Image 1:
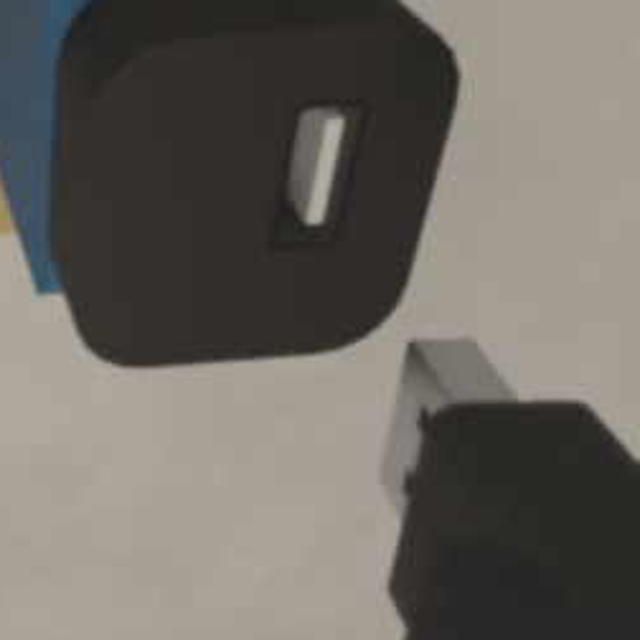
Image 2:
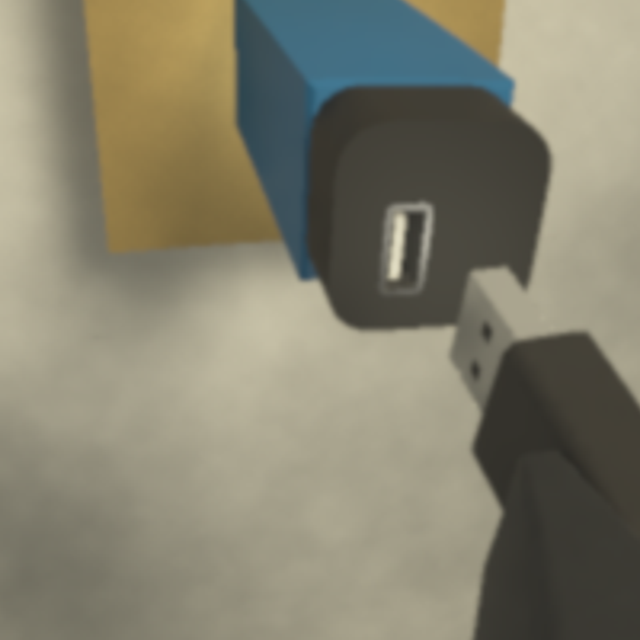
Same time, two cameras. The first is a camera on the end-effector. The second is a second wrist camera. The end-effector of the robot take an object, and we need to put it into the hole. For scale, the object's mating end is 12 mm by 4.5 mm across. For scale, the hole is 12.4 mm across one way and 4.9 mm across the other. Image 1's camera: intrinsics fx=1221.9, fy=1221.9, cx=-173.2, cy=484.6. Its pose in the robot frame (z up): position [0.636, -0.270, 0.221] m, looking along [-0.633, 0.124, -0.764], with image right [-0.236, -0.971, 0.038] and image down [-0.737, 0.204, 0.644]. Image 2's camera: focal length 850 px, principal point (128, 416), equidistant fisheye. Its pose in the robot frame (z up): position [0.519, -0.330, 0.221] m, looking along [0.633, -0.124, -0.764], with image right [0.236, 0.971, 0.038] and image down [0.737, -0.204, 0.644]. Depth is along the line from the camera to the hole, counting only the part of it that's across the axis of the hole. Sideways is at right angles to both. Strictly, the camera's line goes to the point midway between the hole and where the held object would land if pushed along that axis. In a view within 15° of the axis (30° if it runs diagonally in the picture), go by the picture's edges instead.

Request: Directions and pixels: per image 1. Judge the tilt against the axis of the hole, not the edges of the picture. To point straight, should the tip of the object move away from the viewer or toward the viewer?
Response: toward
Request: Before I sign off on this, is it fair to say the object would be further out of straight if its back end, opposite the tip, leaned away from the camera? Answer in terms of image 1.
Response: No
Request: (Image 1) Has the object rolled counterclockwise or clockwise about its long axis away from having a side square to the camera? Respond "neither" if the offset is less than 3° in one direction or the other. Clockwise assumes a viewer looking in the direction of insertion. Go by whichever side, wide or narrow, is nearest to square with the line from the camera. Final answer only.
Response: Clockwise
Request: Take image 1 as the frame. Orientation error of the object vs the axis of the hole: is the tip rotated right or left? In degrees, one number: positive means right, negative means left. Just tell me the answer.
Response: 1
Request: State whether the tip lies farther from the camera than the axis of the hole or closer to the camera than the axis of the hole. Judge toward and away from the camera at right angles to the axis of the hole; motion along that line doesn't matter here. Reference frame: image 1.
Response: Farther
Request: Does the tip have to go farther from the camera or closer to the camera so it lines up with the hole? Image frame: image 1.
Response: Closer
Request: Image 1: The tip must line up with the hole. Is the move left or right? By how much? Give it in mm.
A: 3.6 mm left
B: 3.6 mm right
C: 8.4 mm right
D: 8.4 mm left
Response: B
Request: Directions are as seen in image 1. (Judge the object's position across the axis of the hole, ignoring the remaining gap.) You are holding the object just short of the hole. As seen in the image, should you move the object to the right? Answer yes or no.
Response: Yes
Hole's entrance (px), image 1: (317, 177)
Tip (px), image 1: (423, 411)
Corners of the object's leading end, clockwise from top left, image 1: (406, 337), (474, 336), (438, 479), (376, 480)
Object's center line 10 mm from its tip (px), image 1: (472, 487)
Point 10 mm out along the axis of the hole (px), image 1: (361, 235)
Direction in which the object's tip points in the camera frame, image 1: [0.08, -0.55, 0.83]
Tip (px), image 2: (476, 312)
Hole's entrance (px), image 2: (405, 250)
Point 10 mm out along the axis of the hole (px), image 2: (429, 290)
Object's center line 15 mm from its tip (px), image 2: (541, 414)
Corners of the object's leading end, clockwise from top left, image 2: (469, 269), (506, 265), (482, 351), (447, 356)
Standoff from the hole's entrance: 24.6 mm
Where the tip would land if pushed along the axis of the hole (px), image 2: (406, 207)
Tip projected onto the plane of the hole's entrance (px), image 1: (308, 244)
